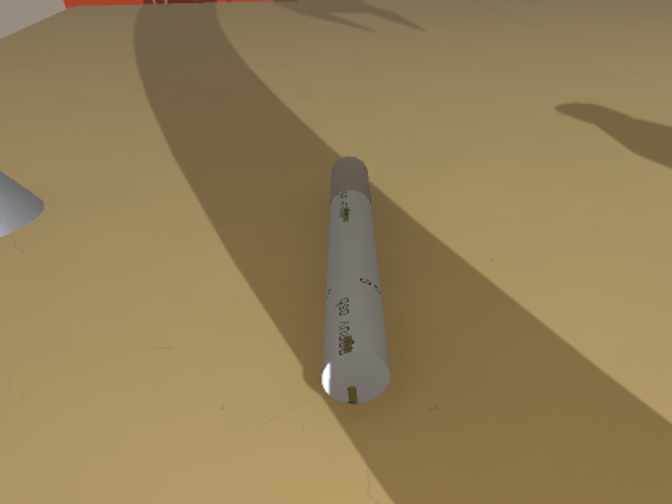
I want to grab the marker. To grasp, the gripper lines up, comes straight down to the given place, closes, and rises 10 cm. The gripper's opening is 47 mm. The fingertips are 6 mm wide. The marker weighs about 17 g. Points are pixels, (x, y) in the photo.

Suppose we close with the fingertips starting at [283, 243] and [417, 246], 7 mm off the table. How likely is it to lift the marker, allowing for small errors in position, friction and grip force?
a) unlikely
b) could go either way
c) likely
c
